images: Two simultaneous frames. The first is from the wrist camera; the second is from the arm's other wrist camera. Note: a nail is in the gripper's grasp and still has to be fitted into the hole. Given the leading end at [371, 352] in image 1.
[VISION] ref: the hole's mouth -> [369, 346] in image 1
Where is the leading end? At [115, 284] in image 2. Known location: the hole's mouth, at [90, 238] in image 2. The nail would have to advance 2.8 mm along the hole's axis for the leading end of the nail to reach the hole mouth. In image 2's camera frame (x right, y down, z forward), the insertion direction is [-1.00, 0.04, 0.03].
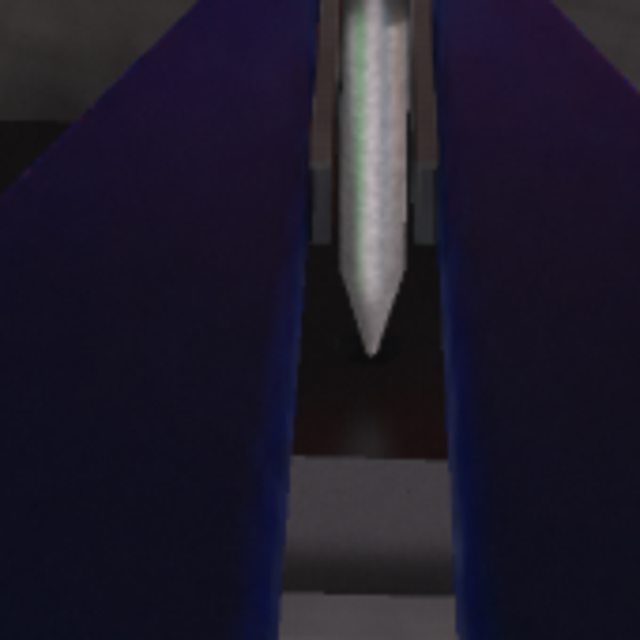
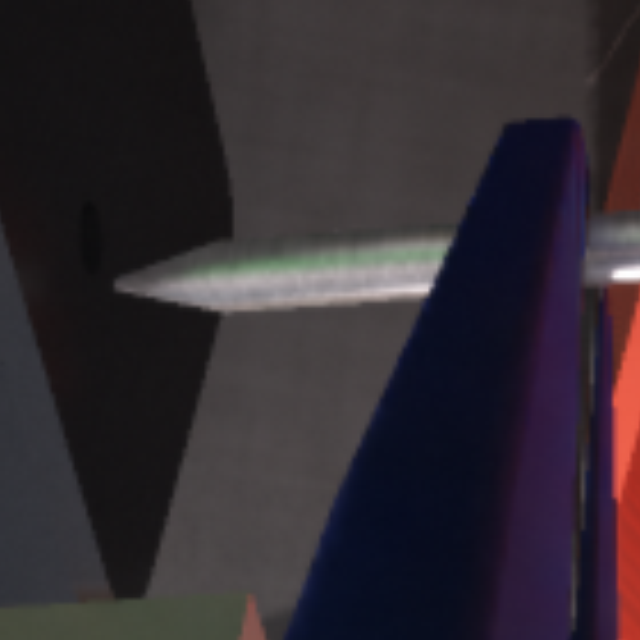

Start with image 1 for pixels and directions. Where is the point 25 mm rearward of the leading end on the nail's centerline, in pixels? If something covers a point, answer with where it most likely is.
[375, 41]
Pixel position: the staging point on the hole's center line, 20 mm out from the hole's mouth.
[383, 108]
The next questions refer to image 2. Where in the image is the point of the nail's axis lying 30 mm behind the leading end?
[561, 251]
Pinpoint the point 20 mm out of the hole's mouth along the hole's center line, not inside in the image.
[381, 225]
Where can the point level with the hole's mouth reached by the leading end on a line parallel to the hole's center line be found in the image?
[74, 286]
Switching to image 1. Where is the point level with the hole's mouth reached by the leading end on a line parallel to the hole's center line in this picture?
[369, 385]
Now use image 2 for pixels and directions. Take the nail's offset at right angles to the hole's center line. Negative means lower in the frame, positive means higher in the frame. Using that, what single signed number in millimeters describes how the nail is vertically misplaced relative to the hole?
-3 mm
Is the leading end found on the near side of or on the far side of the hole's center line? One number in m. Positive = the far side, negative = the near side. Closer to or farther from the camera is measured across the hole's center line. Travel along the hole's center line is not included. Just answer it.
-0.004
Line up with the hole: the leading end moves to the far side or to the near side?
Far side
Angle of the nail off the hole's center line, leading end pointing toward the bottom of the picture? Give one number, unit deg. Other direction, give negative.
2
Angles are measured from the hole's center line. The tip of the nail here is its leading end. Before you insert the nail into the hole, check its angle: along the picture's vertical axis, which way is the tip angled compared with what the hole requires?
Down
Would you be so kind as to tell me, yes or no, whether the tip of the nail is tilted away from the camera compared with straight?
Yes
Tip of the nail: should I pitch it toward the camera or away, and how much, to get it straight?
Toward, 2°
